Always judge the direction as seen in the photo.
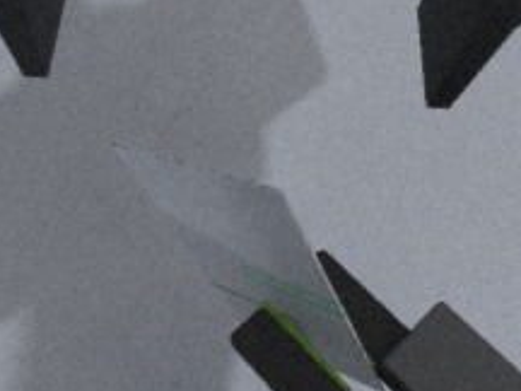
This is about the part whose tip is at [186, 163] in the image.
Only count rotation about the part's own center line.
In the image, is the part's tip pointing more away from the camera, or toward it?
Toward
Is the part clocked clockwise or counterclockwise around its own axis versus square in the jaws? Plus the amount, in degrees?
Counterclockwise, 14 degrees
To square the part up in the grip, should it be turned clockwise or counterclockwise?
Clockwise
